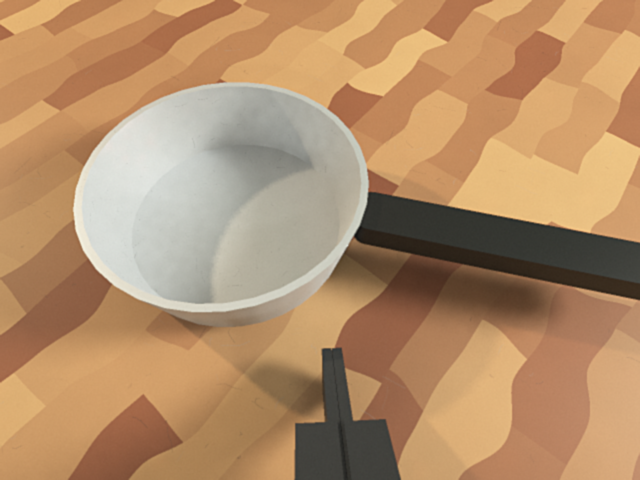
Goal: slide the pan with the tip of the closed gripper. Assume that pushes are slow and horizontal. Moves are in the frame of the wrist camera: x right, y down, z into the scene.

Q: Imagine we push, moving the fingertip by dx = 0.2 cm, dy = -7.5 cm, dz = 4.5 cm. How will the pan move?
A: It slides, and turns counterclockwise by about 25° (seen from above).

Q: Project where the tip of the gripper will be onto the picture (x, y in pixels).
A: (332, 209)
